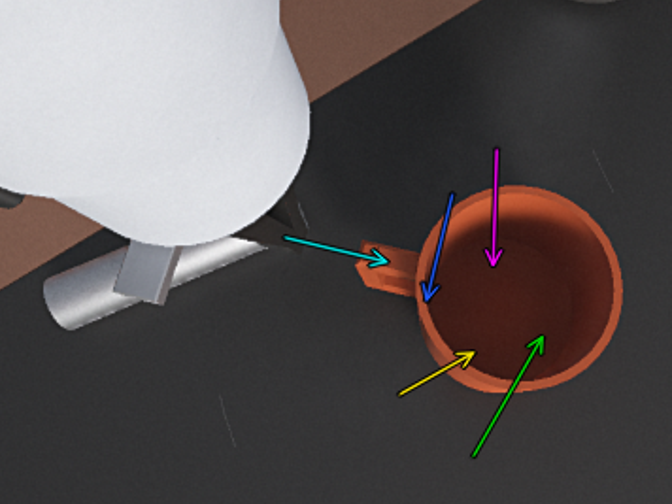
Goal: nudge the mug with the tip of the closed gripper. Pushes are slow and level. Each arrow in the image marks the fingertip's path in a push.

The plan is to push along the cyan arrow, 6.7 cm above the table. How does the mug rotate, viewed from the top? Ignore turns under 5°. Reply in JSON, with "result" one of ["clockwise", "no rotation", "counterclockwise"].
{"result": "no rotation"}
